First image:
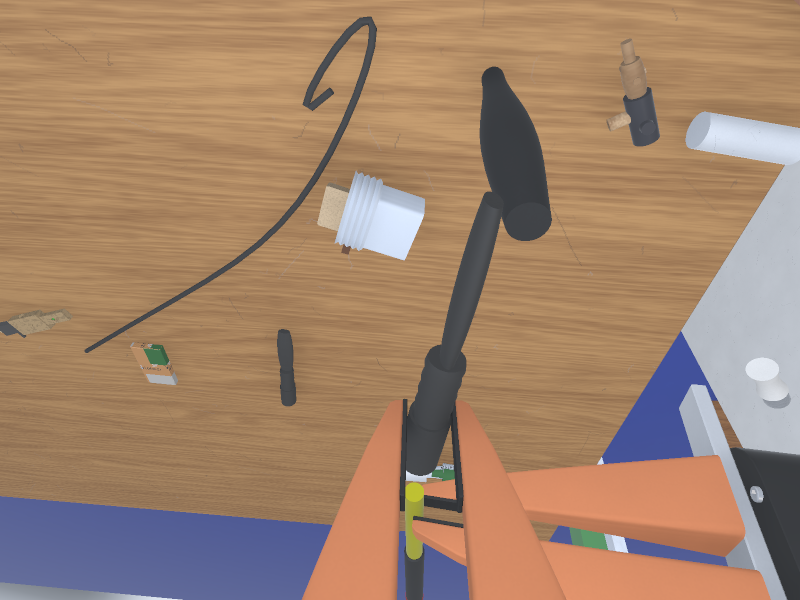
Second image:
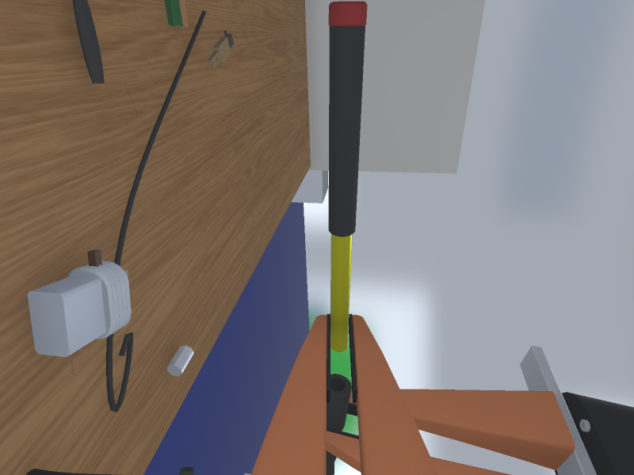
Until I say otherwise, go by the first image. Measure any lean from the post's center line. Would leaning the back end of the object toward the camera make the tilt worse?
No
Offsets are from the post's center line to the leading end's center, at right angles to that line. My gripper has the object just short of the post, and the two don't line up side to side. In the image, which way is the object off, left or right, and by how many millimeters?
Right, 1.2 mm
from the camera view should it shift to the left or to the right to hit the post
to the left
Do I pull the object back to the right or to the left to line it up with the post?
left
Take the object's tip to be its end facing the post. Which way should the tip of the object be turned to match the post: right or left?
Right
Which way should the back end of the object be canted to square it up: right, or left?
It should be canted left.
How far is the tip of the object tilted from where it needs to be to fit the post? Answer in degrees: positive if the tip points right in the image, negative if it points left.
-10°
